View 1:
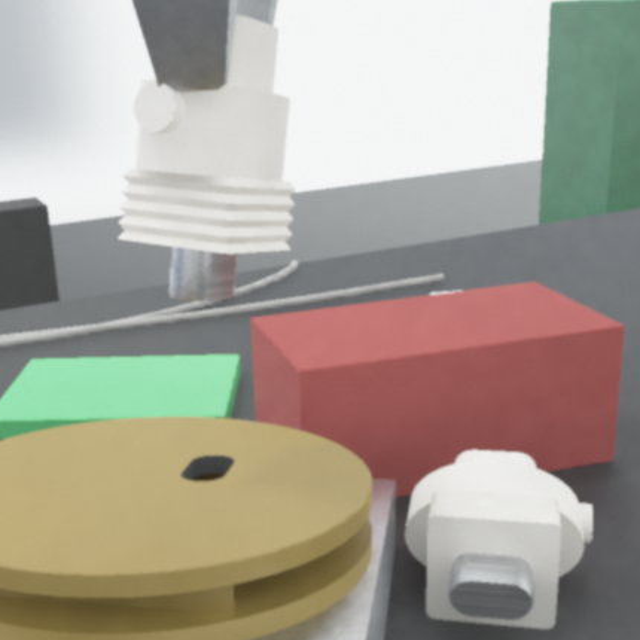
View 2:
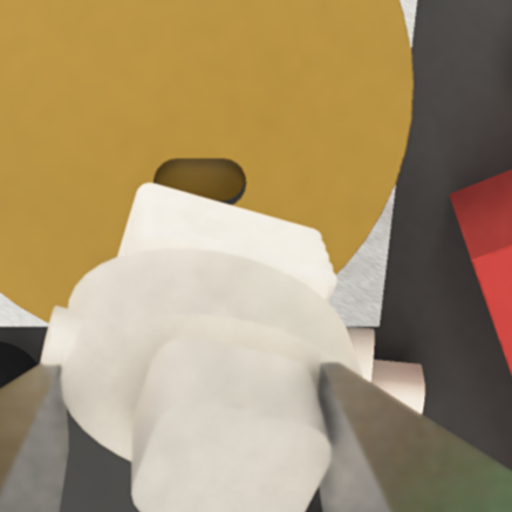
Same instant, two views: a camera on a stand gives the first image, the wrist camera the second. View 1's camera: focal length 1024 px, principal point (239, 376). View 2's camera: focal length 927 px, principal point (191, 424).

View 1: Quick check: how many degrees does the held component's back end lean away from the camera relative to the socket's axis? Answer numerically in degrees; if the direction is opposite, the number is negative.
1

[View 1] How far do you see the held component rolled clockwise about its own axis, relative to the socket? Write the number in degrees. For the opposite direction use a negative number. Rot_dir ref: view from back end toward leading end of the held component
18

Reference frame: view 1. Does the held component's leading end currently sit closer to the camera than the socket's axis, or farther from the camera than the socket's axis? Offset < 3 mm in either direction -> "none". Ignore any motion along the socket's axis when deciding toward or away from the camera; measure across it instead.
none

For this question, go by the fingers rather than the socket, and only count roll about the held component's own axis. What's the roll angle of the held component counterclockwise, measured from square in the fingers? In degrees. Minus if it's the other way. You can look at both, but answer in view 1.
-18

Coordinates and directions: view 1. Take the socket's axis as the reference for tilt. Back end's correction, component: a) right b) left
b
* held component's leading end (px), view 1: (201, 296)
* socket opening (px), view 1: (208, 467)
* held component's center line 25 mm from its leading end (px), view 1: (208, 212)
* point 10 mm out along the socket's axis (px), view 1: (207, 437)
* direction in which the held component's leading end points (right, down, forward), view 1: [-0.09, 0.98, 0.20]
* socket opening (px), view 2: (199, 183)
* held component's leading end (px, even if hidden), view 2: (201, 252)
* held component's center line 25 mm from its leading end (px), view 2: (208, 307)
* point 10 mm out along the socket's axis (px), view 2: (200, 194)
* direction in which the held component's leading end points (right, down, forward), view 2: [-0.05, -0.61, 0.79]
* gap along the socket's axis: 54 mm
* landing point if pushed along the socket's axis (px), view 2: (199, 183)
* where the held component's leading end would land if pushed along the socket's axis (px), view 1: (207, 467)

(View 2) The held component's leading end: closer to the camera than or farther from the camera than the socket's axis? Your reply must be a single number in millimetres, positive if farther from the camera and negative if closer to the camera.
0
